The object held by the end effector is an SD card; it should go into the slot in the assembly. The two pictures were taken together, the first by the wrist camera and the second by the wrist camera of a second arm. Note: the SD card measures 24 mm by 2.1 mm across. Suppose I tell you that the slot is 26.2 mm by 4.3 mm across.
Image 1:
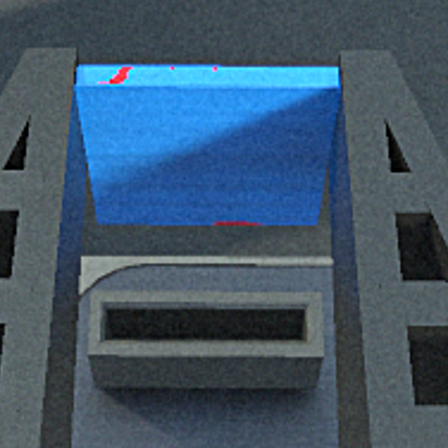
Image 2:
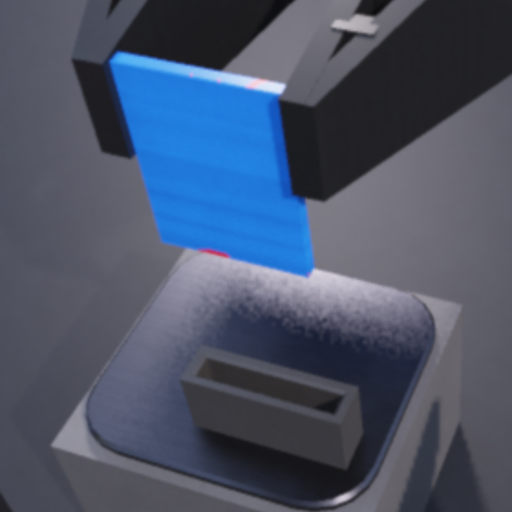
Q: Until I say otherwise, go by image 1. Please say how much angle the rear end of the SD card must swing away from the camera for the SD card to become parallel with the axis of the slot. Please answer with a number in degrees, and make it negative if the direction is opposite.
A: 0

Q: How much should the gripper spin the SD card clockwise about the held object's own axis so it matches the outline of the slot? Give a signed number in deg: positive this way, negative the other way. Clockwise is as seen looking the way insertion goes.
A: 0

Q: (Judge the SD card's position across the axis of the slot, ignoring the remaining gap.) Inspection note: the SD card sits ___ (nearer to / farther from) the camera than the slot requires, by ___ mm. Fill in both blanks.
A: Farther from, 1.0 mm

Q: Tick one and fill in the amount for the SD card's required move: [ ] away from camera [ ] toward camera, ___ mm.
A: Toward camera, 1.0 mm

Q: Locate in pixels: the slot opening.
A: [206, 323]

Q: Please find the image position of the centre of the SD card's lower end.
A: [207, 216]

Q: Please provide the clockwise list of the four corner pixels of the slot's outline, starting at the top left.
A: [105, 306], [306, 307], [307, 340], [104, 339]

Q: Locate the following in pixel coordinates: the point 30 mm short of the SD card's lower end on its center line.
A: [207, 86]

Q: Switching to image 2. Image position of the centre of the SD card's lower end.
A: [237, 255]

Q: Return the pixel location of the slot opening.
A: [268, 383]

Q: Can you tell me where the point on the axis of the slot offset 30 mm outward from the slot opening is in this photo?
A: [242, 260]

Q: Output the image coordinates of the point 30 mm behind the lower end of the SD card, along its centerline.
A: [200, 85]

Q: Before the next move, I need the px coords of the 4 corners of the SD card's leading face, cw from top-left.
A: [168, 233], [314, 269], [308, 279], [162, 242]

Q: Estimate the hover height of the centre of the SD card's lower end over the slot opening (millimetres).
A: 32.0 mm

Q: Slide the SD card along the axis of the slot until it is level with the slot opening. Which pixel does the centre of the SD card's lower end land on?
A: [265, 387]

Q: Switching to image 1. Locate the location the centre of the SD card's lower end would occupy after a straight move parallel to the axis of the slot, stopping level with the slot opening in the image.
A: [206, 315]
